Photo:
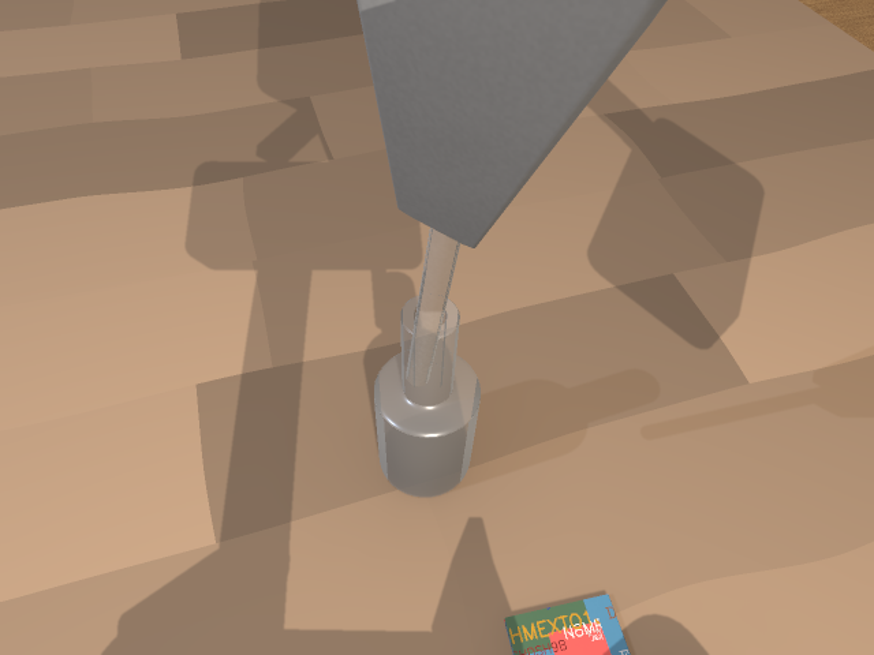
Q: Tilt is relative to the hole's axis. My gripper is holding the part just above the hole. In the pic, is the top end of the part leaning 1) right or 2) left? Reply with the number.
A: 1

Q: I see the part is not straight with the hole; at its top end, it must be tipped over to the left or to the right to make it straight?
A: It must be tipped to the left.

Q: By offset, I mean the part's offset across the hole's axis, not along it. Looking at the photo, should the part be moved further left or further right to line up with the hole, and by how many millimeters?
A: Further right, 3 mm

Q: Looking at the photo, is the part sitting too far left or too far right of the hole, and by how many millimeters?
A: Too far left, 3 mm

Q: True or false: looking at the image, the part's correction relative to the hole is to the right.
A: True

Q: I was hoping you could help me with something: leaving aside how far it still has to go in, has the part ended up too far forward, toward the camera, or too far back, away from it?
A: forward

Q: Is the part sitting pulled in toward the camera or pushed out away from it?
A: Pulled in toward the camera, 19 mm.

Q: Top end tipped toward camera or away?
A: toward

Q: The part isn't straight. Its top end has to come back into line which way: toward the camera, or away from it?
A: away

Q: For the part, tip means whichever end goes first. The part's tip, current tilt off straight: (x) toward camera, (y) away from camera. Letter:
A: y
